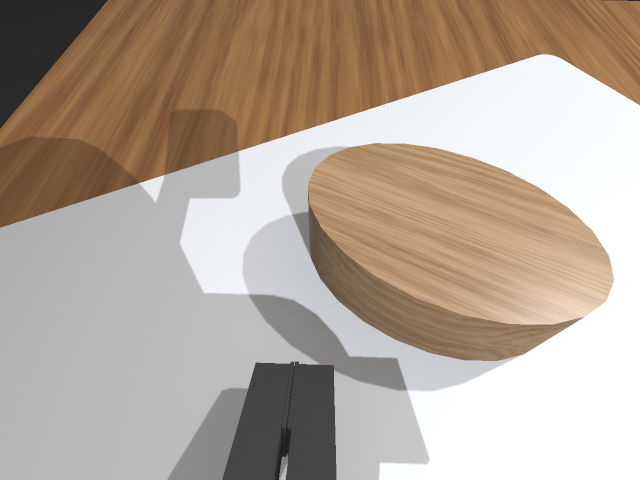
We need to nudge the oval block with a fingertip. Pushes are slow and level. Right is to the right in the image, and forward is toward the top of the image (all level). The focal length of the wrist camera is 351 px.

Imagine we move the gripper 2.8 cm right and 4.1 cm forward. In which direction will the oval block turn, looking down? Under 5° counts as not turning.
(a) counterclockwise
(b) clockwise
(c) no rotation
b
